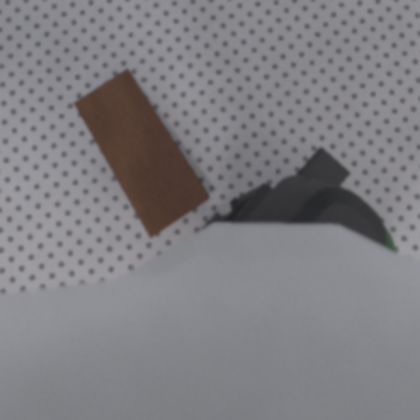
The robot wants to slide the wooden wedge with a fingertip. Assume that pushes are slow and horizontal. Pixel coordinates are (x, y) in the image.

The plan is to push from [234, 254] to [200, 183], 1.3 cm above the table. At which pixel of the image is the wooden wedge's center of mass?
[150, 165]

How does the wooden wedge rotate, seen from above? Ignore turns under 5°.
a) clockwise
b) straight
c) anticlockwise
c
